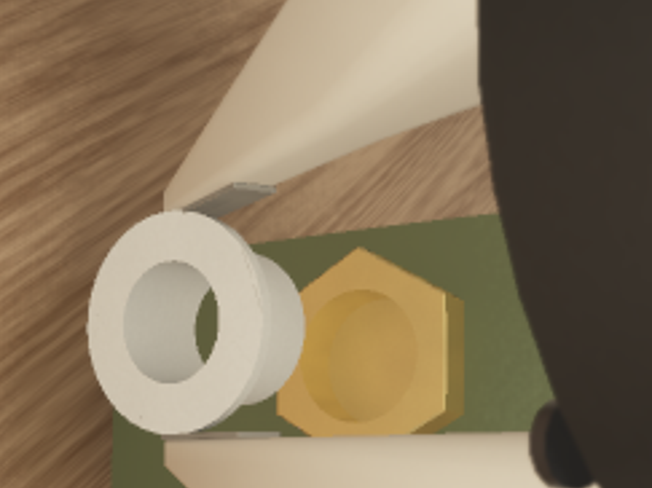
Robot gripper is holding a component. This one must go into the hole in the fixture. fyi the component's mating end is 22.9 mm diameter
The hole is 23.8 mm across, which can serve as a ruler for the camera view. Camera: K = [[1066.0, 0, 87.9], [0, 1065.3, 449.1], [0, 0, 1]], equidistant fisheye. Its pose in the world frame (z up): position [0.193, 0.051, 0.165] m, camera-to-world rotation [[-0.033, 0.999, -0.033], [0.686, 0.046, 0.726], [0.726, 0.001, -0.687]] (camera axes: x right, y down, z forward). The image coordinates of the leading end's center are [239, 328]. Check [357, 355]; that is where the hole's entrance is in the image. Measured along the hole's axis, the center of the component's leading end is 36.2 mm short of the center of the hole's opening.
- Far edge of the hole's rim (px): [302, 342]
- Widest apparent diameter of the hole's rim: 134 px
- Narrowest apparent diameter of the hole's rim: 115 px
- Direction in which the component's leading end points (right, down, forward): [0.69, -0.03, 0.72]
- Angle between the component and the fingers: 63 degrees
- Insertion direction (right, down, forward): [0.69, 0.05, 0.73]
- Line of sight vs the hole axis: 30 degrees
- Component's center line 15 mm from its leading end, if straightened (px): [177, 314]
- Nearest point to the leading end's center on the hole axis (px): [239, 327]
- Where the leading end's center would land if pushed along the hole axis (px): [357, 356]

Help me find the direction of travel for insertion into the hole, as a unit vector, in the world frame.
[0.00, 1.00, 0.00]

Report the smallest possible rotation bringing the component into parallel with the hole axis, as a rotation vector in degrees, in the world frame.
[0, 0, -5]

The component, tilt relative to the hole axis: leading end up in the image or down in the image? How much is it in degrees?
Up, 4 degrees

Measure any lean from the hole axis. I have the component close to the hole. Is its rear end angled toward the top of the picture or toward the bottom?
Bottom
